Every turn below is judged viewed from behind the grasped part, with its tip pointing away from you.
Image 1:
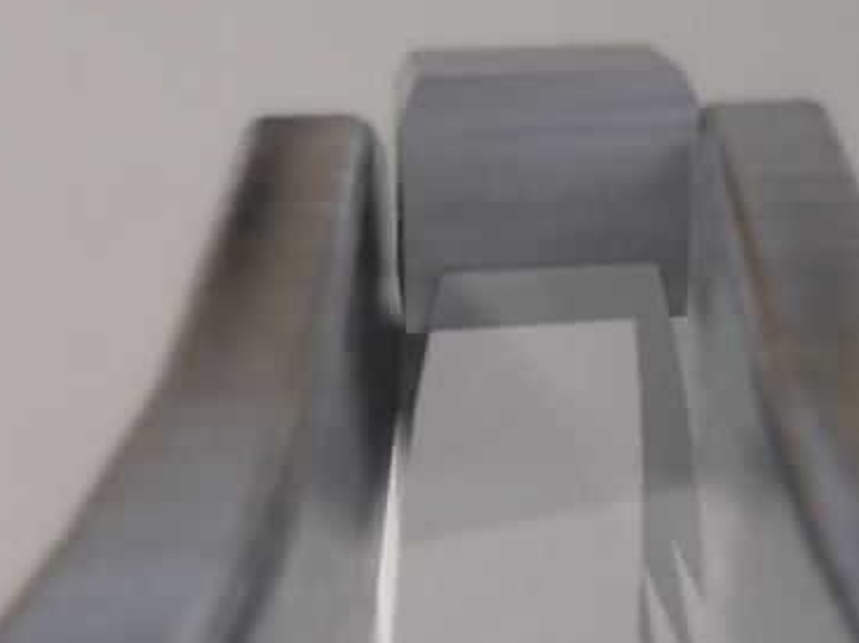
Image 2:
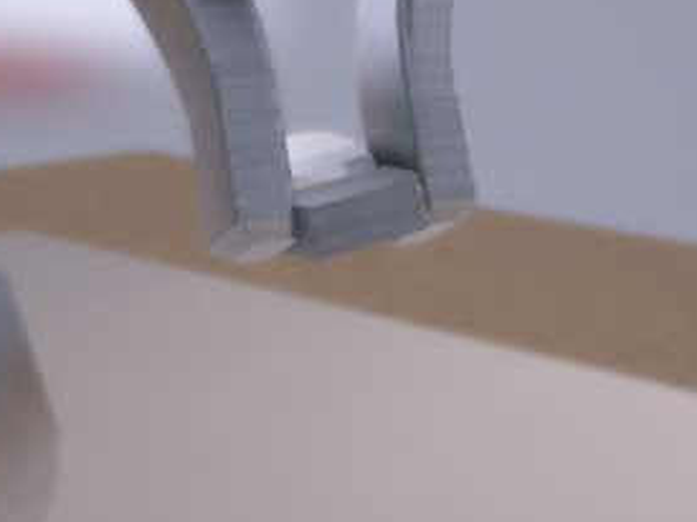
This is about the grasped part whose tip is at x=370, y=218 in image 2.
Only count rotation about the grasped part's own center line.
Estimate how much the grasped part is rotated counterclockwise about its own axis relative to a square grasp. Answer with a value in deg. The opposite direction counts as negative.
-10
